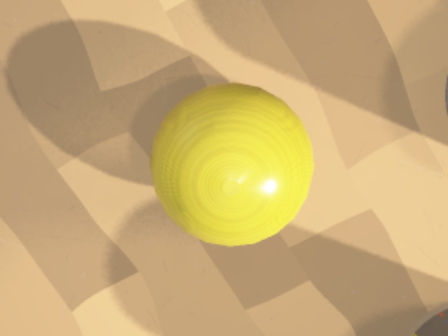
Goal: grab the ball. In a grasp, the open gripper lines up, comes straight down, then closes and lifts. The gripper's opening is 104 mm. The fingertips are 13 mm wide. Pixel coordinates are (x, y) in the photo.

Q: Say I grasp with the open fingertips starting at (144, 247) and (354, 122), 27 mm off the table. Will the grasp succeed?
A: Yes.
